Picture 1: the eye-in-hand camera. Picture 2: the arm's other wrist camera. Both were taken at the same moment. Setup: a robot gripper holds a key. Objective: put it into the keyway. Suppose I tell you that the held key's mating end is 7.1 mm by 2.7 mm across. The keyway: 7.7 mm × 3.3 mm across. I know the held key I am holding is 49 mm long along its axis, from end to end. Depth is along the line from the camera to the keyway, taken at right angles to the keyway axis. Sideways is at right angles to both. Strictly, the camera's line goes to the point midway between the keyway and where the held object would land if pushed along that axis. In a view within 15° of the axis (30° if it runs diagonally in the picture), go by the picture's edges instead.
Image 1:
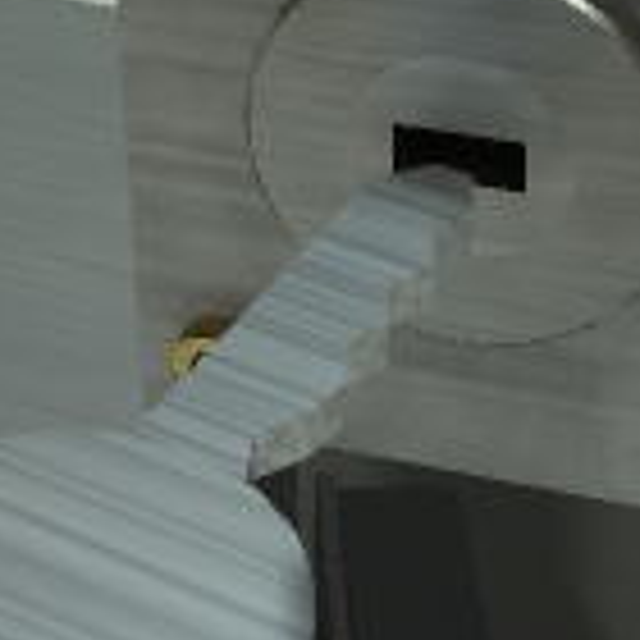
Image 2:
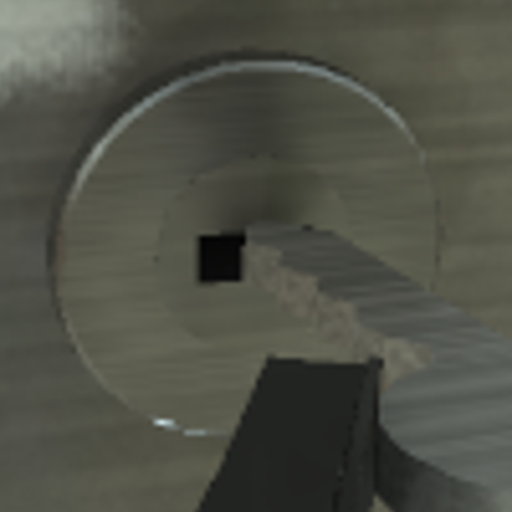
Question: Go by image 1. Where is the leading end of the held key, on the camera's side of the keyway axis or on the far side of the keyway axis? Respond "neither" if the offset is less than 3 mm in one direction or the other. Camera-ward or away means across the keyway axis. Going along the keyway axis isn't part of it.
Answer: neither
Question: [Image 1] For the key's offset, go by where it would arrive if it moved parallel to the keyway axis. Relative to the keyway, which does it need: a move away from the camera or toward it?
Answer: toward
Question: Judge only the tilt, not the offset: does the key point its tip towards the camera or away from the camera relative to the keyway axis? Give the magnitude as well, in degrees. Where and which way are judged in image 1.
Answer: Towards, 5°
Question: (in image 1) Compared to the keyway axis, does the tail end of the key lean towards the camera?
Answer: No
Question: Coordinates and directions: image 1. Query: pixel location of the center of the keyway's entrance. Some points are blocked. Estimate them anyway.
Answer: [458, 157]
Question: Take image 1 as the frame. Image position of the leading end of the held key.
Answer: [453, 190]
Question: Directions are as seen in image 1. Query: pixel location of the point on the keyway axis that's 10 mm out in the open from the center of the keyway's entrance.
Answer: [407, 259]
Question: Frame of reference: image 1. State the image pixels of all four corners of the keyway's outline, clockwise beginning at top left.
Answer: [392, 122], [526, 142], [525, 193], [392, 172]
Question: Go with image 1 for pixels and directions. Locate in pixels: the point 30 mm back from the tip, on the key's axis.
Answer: [156, 527]
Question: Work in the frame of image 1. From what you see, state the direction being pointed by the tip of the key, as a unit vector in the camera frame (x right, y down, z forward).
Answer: [0.47, -0.38, 0.80]
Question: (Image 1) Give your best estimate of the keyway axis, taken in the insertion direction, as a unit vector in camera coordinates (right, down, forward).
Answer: [0.29, -0.40, 0.87]
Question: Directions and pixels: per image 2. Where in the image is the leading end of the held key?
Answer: [259, 243]
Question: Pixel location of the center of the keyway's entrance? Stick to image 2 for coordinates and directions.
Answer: [255, 254]
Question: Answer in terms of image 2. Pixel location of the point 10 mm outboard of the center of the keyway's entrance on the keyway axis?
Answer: [299, 308]
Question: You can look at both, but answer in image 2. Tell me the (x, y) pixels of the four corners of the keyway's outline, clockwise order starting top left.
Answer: [196, 236], [313, 225], [313, 273], [197, 284]
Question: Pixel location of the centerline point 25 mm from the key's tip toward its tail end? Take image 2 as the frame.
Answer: [461, 374]
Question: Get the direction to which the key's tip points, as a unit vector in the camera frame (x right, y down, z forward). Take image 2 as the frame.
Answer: [-0.55, -0.29, 0.78]
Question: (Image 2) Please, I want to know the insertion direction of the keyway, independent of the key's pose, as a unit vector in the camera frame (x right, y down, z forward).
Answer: [-0.38, -0.32, 0.87]
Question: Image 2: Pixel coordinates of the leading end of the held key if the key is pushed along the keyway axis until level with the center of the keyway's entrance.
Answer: [253, 236]
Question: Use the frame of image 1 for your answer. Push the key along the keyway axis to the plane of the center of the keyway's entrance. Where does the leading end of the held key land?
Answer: [460, 176]
